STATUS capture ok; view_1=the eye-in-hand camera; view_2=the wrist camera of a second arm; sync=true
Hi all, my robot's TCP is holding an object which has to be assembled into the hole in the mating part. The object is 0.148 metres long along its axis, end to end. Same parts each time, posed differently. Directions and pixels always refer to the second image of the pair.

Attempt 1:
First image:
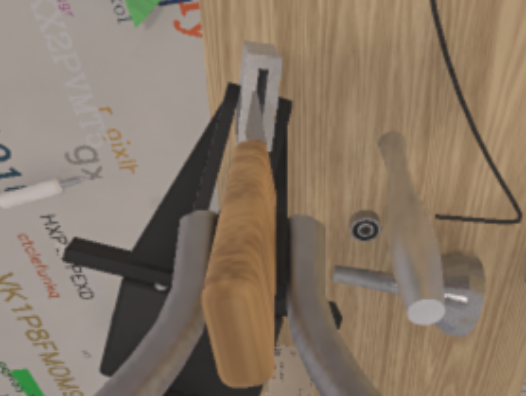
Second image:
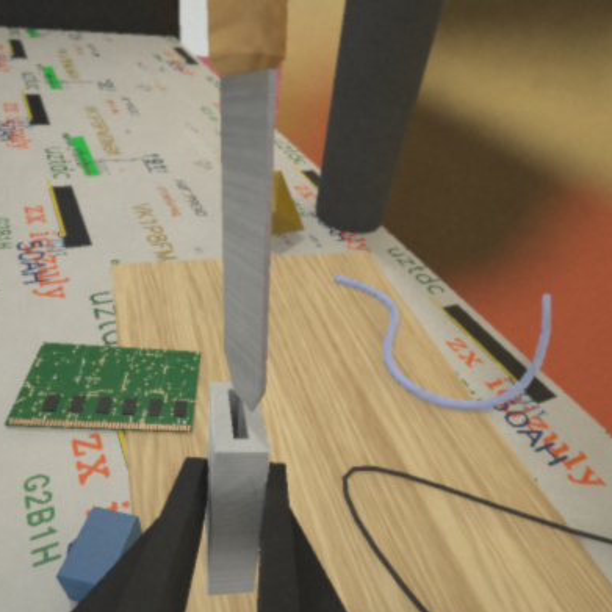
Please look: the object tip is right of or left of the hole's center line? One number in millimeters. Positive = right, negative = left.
1.2

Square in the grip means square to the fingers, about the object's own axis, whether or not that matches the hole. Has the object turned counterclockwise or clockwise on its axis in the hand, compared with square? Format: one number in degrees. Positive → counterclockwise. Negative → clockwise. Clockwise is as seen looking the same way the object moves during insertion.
12

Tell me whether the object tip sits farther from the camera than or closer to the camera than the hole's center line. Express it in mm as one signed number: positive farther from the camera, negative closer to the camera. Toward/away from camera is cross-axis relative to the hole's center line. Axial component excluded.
-3.6

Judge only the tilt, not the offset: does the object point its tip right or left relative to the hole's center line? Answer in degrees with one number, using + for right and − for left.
4

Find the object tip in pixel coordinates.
(243, 400)

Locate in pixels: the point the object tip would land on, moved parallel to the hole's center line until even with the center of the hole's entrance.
(241, 419)

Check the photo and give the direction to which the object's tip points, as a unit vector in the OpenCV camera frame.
[-0.05, 0.88, 0.47]

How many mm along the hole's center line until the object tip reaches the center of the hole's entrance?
5.2 mm

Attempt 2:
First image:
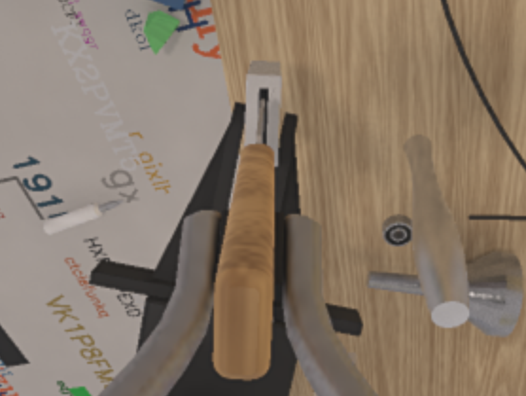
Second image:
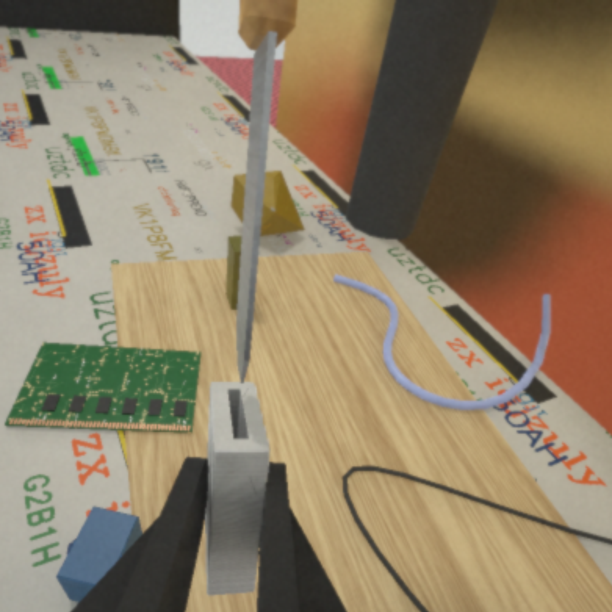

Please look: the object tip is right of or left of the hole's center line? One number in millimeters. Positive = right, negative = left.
0.0

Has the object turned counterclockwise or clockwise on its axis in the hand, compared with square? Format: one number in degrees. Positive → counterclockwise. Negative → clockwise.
0

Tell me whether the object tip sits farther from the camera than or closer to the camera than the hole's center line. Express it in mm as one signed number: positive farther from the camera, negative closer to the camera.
0.0

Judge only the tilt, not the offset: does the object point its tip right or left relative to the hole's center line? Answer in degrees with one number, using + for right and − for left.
0

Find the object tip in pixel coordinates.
(240, 373)

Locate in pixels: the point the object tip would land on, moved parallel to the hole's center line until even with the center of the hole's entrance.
(237, 411)

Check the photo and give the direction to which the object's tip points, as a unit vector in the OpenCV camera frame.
[-0.11, 0.89, 0.43]

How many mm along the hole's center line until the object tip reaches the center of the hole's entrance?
10.4 mm

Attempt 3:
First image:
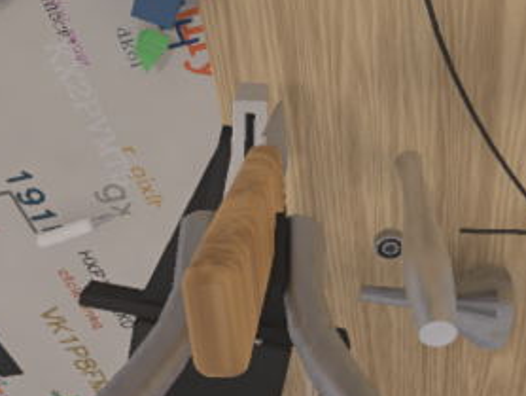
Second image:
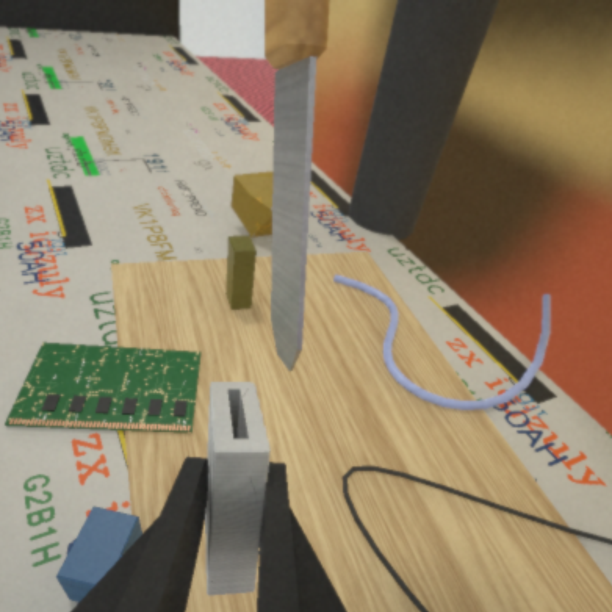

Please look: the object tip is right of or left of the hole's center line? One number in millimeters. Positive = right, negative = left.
10.5

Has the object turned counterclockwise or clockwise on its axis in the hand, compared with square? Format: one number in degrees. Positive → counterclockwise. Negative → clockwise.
8

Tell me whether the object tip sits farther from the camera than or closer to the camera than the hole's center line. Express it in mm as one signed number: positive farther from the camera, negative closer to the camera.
10.3

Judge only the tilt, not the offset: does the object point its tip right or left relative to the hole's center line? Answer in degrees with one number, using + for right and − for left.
5

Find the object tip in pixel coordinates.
(284, 362)

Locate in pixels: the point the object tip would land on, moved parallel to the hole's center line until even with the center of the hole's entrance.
(280, 395)

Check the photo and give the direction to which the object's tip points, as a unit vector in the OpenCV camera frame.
[-0.03, 0.90, 0.44]

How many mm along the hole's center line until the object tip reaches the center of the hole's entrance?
9.6 mm

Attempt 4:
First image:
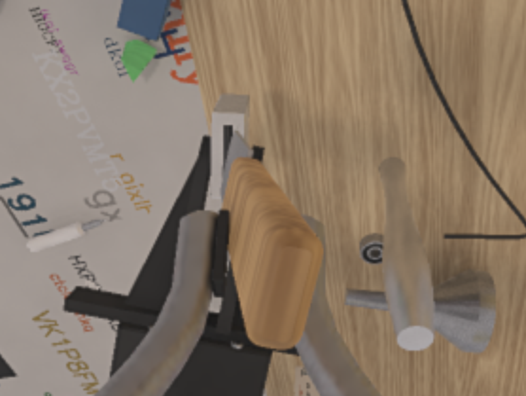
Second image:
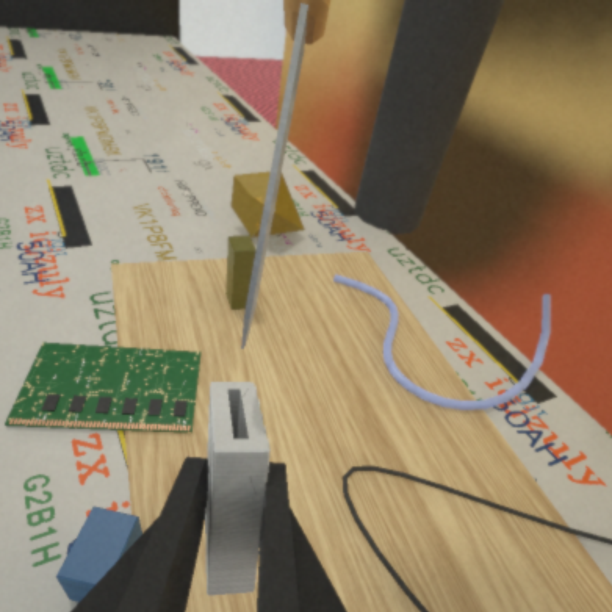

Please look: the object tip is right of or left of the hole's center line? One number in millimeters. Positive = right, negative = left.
0.6

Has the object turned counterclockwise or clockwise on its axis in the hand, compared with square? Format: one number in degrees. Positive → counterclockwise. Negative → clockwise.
-11

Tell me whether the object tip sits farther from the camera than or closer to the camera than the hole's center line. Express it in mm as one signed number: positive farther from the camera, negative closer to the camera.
3.5

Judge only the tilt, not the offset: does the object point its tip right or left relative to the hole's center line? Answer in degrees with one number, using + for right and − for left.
-6

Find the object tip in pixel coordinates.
(244, 343)

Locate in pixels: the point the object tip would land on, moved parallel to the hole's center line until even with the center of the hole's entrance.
(240, 404)

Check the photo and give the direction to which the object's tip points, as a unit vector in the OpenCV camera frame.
[-0.21, 0.93, 0.30]

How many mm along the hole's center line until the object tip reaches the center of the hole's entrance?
16.5 mm

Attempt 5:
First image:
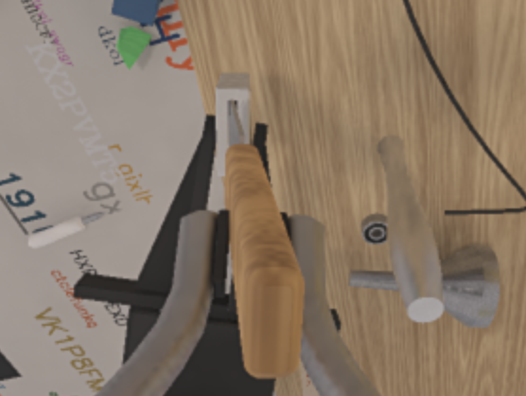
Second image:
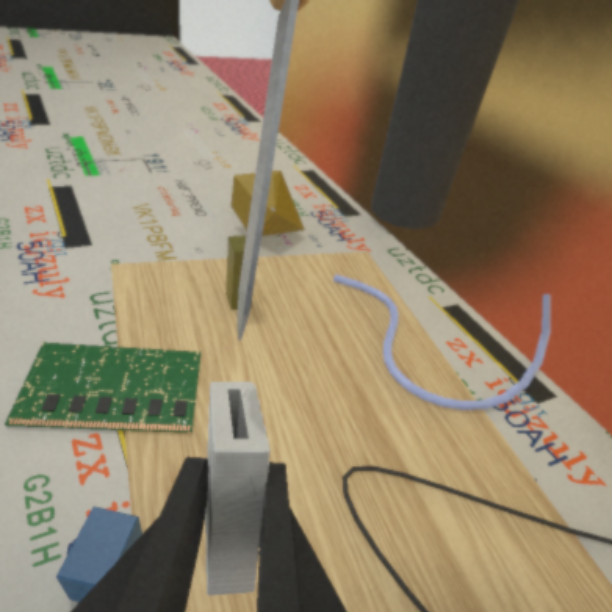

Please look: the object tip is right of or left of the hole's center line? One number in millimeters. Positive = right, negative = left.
-1.0

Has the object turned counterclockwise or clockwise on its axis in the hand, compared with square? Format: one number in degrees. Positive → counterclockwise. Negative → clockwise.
0

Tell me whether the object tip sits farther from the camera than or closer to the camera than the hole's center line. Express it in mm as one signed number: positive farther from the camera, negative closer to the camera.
5.5

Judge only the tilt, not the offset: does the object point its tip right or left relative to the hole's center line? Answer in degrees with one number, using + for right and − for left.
-4

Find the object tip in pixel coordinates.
(238, 332)

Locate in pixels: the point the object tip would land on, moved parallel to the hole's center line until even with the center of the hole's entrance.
(234, 400)

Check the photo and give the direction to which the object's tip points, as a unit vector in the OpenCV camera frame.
[-0.19, 0.89, 0.41]

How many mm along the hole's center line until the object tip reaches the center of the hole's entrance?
18.4 mm
